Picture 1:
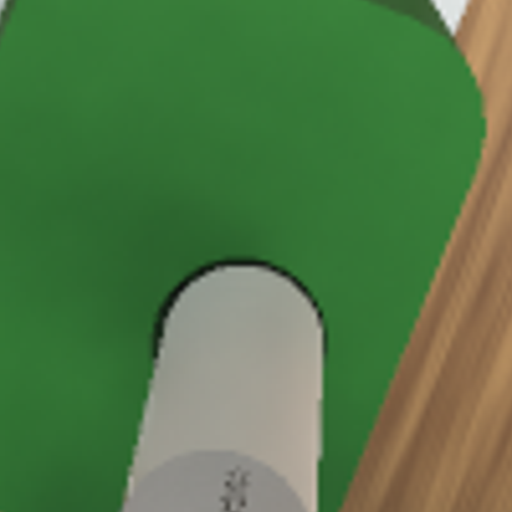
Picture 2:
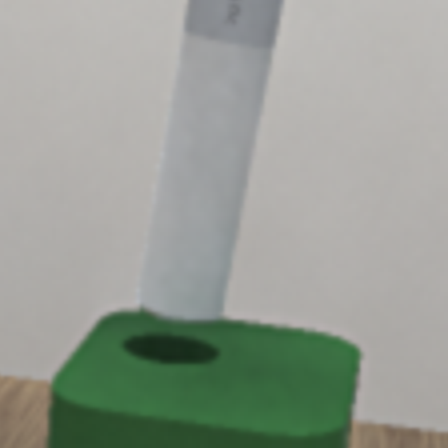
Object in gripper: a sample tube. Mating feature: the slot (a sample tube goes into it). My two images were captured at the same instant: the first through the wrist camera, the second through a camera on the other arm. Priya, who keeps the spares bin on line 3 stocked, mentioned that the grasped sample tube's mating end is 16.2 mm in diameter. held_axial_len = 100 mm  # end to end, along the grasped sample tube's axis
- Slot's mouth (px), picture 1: (239, 345)
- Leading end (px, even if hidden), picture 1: (243, 341)
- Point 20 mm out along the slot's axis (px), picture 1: (247, 415)
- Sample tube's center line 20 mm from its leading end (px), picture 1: (233, 414)
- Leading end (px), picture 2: (177, 311)
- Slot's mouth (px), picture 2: (170, 349)
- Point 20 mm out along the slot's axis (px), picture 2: (180, 244)
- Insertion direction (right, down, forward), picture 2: [-0.10, 0.93, 0.36]
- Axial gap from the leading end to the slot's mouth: 0.82 cm
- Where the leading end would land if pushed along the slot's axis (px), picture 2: (173, 354)
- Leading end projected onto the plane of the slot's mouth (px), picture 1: (240, 315)

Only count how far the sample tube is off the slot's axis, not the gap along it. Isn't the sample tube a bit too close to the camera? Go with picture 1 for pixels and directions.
Yes

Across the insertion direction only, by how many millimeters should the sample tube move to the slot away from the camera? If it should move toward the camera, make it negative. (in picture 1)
+3.1 mm

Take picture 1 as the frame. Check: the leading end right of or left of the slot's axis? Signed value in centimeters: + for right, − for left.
0.05

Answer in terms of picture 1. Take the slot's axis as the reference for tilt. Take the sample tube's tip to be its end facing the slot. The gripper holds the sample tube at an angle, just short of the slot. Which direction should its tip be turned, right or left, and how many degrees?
Left, 5 degrees

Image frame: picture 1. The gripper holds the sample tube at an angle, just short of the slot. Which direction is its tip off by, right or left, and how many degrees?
Right, 5 degrees
